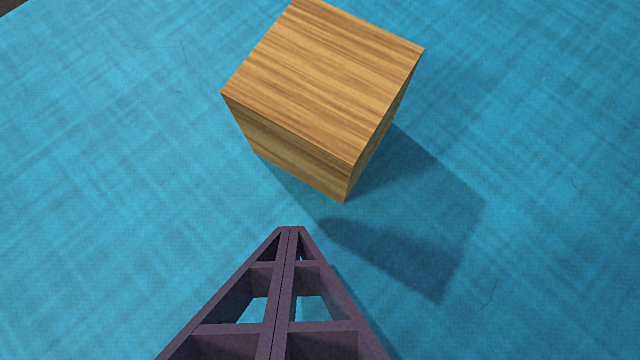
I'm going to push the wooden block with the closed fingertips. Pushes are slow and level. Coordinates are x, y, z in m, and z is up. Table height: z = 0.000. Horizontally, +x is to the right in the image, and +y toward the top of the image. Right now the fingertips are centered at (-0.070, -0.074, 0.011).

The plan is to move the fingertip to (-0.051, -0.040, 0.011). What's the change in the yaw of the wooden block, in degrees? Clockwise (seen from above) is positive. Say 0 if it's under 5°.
-31

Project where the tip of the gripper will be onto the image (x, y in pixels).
(347, 144)

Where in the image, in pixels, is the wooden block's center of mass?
(324, 110)

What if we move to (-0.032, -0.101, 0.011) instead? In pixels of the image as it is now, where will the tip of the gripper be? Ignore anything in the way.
(416, 331)
